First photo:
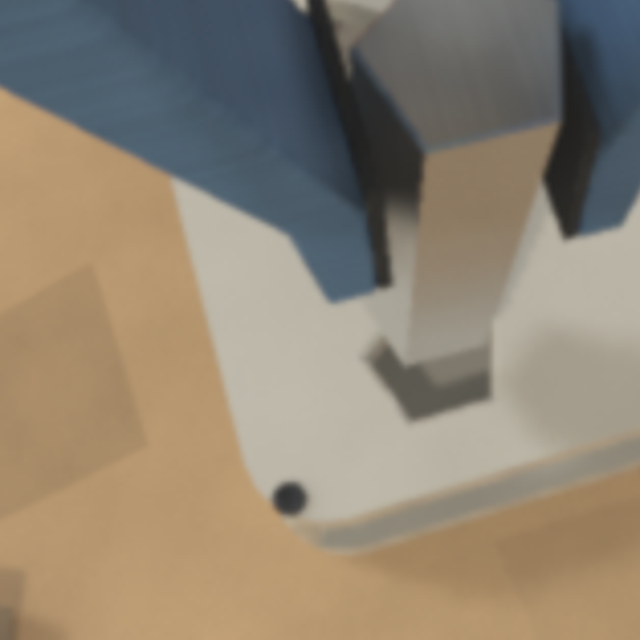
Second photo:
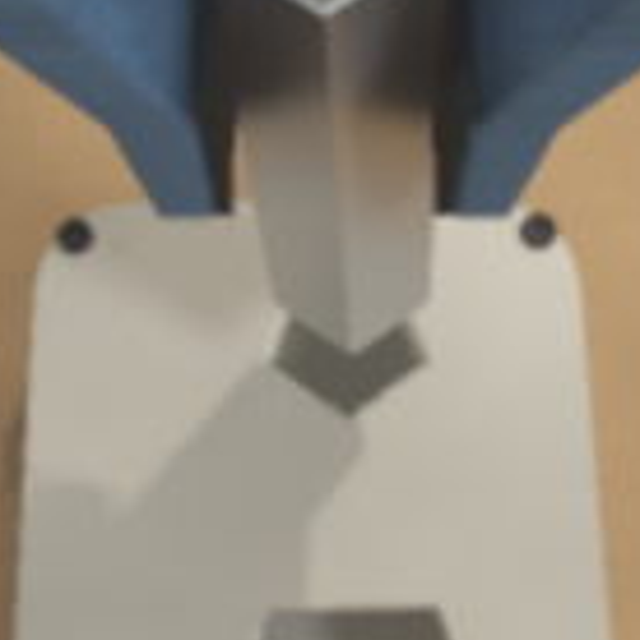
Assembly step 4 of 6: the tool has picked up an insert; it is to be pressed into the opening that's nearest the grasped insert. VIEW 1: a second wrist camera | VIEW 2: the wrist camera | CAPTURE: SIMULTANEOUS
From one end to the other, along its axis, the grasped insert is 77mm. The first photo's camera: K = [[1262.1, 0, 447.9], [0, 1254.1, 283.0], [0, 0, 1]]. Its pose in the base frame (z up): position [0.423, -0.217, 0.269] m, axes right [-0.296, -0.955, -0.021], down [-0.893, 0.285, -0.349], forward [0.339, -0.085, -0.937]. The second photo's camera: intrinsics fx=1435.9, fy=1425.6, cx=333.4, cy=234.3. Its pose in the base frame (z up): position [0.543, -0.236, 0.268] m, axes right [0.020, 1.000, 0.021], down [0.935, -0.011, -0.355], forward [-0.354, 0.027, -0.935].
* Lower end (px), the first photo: (429, 303)
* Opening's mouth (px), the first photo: (435, 355)
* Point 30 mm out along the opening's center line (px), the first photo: (428, 294)
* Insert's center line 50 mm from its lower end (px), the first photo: (449, 170)
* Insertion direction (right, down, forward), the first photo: [0.02, 0.35, 0.94]
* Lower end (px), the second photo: (351, 281)
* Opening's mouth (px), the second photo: (345, 337)
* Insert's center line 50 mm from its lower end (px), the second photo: (337, 79)
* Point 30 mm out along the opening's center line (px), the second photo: (352, 268)
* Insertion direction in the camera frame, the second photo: [-0.02, 0.35, 0.93]
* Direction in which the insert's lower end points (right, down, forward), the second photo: [0.04, 0.42, 0.91]
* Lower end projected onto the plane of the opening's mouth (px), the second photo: (345, 338)
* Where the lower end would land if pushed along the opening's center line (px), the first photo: (435, 354)

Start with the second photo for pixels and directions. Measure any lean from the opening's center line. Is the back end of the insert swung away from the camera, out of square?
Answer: Yes

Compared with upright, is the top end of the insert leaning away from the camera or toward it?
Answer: away

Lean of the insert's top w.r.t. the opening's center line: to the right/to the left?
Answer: Left

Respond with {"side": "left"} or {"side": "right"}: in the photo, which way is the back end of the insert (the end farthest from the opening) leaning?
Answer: {"side": "left"}

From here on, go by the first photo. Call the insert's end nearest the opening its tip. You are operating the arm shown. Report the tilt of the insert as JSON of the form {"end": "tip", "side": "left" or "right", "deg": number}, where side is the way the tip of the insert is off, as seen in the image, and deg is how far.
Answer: {"end": "tip", "side": "left", "deg": 4}

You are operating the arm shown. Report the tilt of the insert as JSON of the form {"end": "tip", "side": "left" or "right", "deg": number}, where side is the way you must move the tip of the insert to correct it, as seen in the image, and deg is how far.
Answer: {"end": "tip", "side": "right", "deg": 4}
